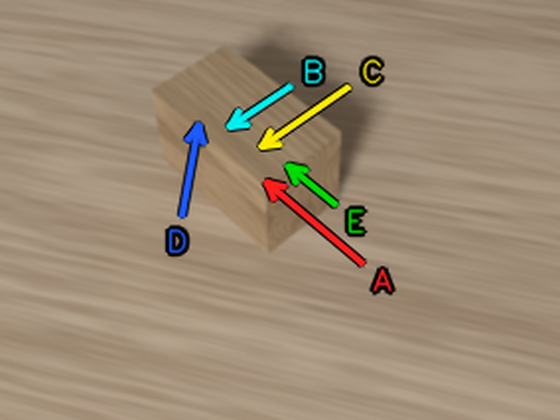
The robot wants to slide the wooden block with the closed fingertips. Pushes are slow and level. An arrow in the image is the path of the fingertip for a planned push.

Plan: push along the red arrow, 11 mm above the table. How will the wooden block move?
It slides along with almost no turn.
